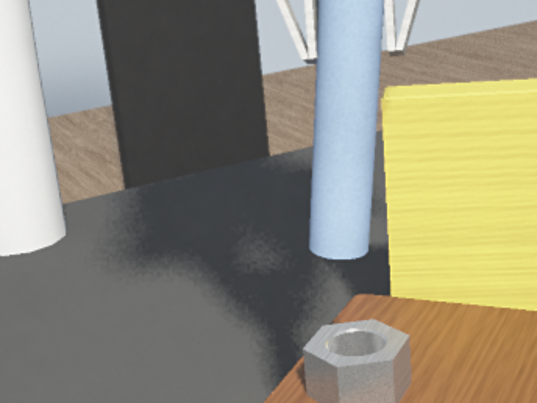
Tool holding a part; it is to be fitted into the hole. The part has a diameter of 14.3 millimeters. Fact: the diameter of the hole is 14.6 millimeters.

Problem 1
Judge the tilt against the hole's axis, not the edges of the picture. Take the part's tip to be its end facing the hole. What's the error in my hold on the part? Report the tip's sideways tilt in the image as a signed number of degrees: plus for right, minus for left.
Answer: -6.5°
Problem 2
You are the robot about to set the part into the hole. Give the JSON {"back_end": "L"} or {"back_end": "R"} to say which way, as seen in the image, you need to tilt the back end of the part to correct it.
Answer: {"back_end": "L"}
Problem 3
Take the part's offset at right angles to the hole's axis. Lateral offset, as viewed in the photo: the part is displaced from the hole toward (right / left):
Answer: Left
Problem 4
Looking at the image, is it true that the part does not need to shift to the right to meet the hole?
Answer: No
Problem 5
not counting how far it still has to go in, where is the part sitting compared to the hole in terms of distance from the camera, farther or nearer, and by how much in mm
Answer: nearer, 5 mm
